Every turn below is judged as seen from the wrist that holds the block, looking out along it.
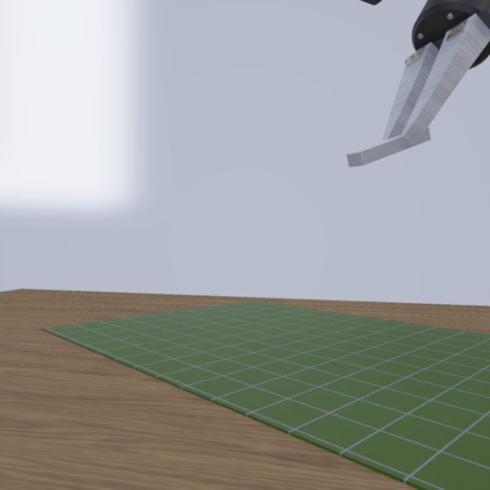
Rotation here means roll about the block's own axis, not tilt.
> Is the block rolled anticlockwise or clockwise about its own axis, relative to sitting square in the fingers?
anticlockwise
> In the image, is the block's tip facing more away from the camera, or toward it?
toward
